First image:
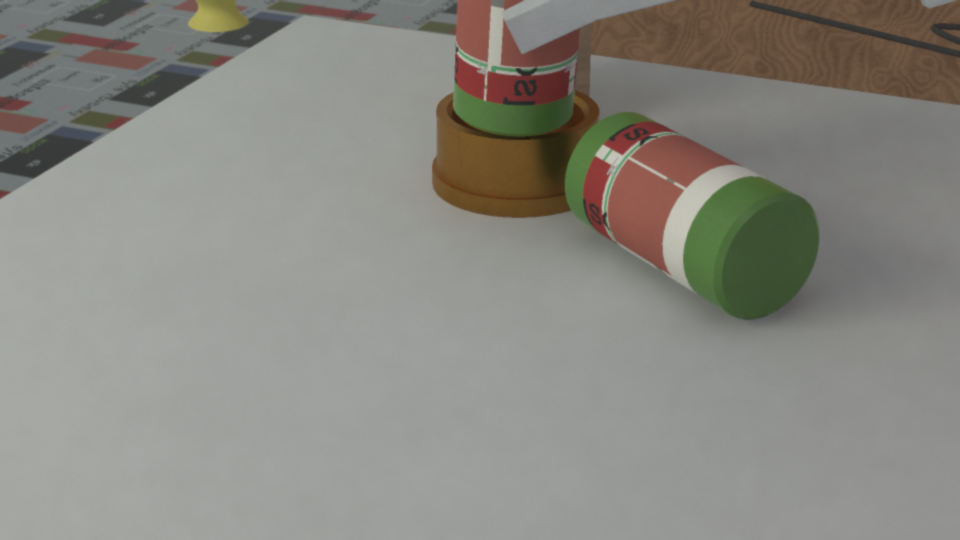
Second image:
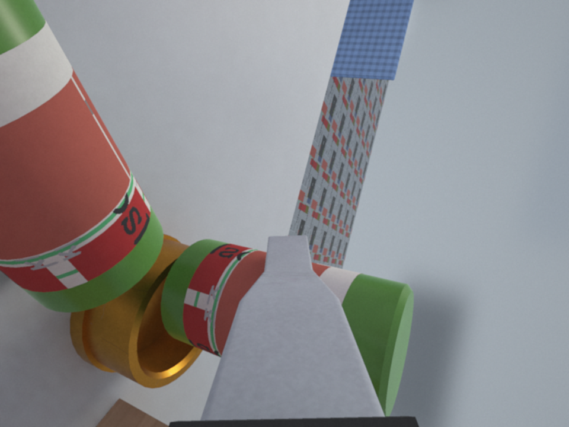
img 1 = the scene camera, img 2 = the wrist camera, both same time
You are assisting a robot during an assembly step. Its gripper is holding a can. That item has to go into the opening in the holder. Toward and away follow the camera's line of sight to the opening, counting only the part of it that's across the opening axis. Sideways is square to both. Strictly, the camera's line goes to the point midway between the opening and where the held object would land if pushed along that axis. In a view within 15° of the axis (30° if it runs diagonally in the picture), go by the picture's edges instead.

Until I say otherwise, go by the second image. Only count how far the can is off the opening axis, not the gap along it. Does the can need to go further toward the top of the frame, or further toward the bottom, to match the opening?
Further toward the bottom

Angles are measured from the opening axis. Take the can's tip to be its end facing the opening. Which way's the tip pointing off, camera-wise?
Away from the camera.

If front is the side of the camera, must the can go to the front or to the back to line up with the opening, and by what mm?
To the back, 7.7 mm.
